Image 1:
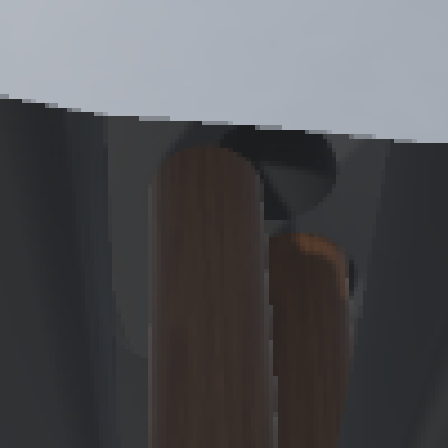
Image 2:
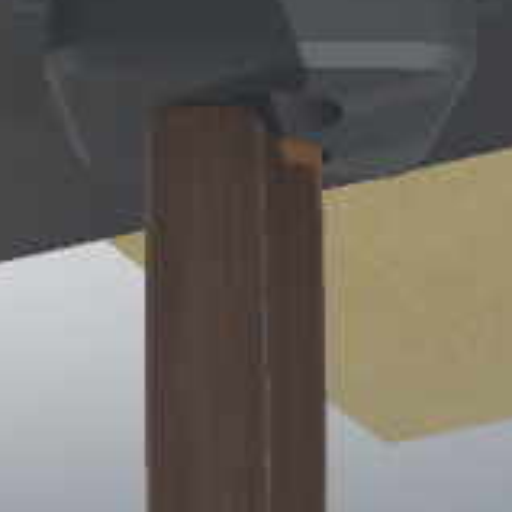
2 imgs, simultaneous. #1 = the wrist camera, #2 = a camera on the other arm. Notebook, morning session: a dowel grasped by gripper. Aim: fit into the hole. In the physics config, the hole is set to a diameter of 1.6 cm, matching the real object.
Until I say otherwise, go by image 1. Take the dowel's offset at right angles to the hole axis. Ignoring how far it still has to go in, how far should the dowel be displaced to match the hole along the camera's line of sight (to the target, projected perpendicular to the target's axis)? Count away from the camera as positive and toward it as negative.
-2.2 mm

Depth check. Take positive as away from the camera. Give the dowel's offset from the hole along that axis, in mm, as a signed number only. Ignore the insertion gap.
+2.2

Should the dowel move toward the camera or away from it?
toward

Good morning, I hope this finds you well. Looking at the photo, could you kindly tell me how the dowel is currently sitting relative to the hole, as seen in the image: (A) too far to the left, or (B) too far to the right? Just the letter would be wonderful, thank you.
A

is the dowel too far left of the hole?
yes
